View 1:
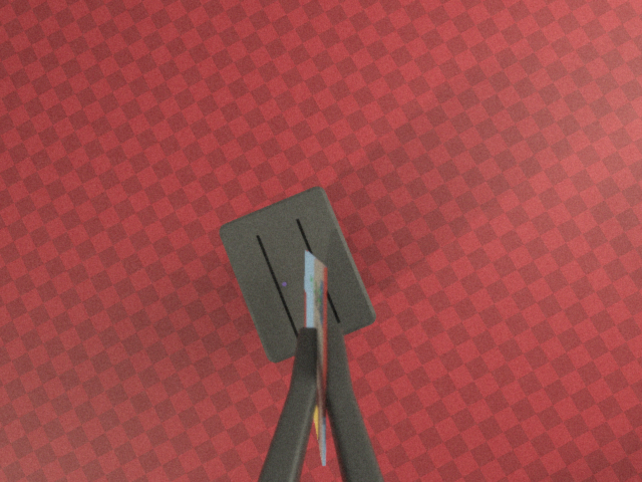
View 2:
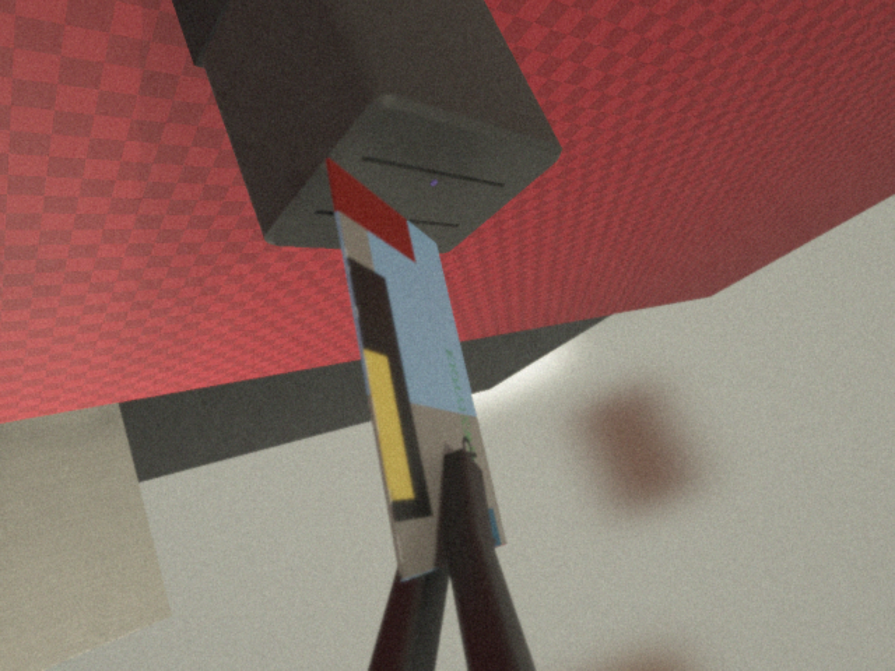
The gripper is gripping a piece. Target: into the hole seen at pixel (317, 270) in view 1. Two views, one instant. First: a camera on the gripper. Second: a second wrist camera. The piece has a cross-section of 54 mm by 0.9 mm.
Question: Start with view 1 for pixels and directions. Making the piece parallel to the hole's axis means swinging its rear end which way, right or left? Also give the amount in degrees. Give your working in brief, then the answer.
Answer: Leading end at (305, 306)
50 mm back along its center line: (313, 333)
If it were straight, that would be at (294, 318)
The difference has a component of 19.7 px right
At about 2.81 px/mm, that's 19.7 / 2.81 = 7.0 mm
Its rear end leans asin(7.0 / 50) = 8° that way, so its leading end points left
Final answer: 8° left
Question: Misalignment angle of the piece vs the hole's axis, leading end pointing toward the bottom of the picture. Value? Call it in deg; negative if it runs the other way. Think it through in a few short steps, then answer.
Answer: Leading end at (305, 306)
50 mm back along its center line: (313, 333)
If it were straight, that would be at (294, 318)
The difference has a component of 15.2 px toward the bottom of the picture
At about 2.86 px/mm, that's 15.2 / 2.86 = 5.3 mm
Its rear end leans asin(5.3 / 50) = 6° that way, so its leading end points toward the top of the picture
Final answer: -6
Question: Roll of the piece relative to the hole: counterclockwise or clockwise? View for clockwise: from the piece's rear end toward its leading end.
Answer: clockwise
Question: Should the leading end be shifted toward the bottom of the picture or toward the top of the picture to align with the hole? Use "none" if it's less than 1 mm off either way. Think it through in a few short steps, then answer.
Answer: Leading end at (305, 306), hole at (317, 270)
Gap along the axis ≈ 5.5 mm
Pushed straight in, it lands at (306, 306)
Its miss has a component of 35.6 px toward the bottom of the picture
Scale that way ≈ 2.07 px/mm
Offset = 35.6 / 2.07 = 17.2 mm
Final answer: up
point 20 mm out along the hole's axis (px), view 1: (315, 270)
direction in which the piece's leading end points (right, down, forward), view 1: [-0.10, -0.03, 0.99]
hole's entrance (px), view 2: (395, 219)
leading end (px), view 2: (389, 207)
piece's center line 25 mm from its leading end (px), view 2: (408, 296)
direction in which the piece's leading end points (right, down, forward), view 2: [-0.21, -0.93, 0.31]
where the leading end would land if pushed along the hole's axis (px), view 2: (382, 189)
